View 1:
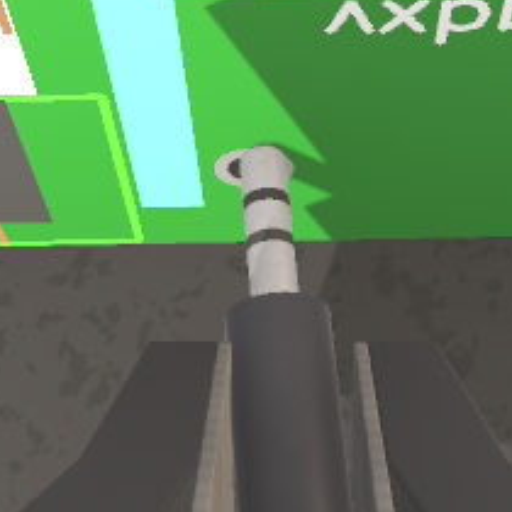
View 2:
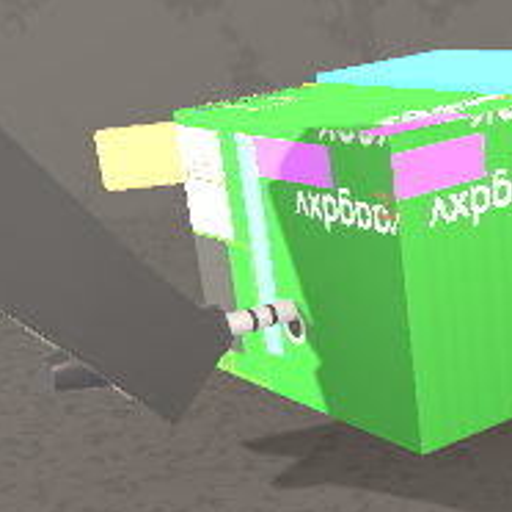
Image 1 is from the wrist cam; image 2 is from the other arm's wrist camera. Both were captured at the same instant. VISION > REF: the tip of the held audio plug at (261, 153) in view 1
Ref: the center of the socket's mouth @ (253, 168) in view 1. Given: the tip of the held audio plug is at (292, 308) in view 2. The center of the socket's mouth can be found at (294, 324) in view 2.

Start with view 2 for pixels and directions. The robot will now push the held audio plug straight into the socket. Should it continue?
Not yet. Tilt the held audio plug's rear end 5° farther from the camera, pivoting on its tip. Shift the held audio plug 2.4 mm down in the image and 1.6 mm farther from the camera. Then slide it straight in.
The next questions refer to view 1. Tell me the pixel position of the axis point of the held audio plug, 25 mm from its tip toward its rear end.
(290, 462)
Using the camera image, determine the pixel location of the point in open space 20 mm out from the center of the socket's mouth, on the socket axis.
(255, 409)
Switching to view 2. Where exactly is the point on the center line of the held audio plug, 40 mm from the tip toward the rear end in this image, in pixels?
(56, 372)
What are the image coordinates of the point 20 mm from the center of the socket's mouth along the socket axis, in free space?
(181, 361)
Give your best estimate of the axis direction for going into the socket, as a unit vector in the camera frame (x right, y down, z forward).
[0.79, -0.31, 0.52]
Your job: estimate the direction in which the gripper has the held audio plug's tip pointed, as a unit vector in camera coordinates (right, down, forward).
[0.76, -0.27, 0.60]
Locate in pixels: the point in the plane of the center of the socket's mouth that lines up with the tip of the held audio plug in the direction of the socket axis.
(294, 308)
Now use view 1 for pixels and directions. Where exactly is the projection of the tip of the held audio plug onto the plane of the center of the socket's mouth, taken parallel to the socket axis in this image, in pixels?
(261, 150)
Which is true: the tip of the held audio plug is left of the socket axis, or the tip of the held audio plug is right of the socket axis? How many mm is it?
right, 0.6 mm
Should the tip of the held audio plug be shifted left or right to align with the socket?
left
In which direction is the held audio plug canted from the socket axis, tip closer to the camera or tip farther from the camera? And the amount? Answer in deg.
farther, 4°
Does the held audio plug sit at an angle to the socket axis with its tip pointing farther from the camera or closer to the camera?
farther
